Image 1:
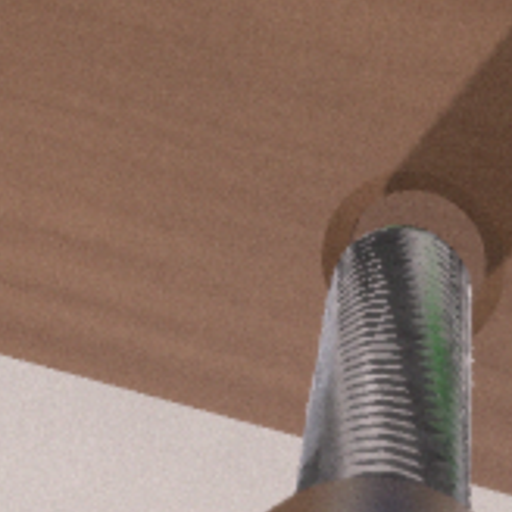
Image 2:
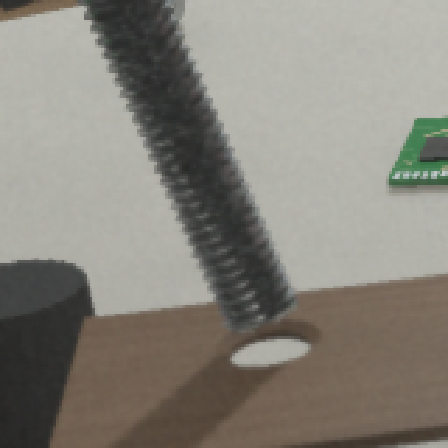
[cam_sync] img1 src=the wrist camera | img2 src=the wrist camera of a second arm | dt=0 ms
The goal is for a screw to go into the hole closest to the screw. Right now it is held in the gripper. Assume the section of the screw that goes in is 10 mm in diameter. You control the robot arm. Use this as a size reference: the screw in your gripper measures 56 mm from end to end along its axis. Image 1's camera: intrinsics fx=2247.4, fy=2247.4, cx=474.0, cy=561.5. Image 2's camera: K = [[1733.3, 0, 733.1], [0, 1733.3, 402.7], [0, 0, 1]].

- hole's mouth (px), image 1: [412, 264]
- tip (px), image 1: [400, 289]
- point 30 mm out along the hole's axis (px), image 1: [294, 386]
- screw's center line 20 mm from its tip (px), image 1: [391, 398]
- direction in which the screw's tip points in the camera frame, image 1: [0.00, -0.45, 0.90]
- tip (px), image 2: [263, 315]
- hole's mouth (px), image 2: [268, 342]
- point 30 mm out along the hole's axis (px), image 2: [226, 116]
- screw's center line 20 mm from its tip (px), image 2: [199, 171]
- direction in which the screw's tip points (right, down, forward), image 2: [0.26, 0.85, 0.46]
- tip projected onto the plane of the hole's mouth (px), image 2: [267, 339]
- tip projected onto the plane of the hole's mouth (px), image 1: [412, 277]
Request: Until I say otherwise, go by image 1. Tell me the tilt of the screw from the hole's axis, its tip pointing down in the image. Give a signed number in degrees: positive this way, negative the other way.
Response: -5
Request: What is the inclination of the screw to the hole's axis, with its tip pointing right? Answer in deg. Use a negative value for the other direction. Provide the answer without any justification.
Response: -12
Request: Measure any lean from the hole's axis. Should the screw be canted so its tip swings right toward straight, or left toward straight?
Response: Right
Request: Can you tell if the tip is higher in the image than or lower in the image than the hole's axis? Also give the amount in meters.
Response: 0.001 m lower
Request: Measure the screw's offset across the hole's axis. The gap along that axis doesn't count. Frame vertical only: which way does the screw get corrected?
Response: Toward the top
